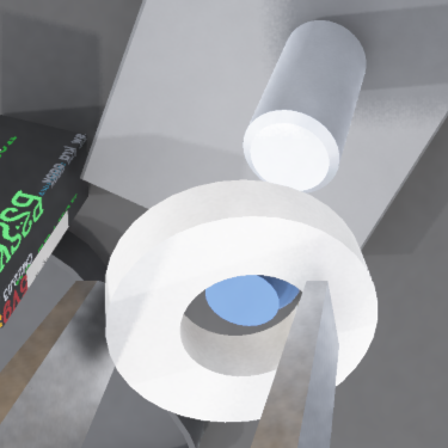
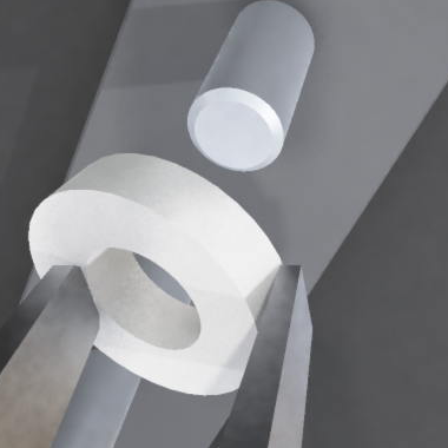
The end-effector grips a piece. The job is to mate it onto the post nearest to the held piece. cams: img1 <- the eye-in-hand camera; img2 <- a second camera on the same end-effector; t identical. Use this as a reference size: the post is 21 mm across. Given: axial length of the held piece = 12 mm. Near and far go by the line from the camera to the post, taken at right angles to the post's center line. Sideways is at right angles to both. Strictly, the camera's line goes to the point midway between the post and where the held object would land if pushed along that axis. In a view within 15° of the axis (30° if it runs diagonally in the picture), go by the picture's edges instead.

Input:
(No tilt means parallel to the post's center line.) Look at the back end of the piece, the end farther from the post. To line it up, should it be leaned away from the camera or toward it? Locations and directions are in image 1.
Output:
Away

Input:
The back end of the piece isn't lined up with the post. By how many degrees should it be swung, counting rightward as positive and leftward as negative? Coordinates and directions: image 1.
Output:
-18°

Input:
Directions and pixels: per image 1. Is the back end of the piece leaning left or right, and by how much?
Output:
Right, 18°

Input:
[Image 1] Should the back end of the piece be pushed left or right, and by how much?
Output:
Left, 18°
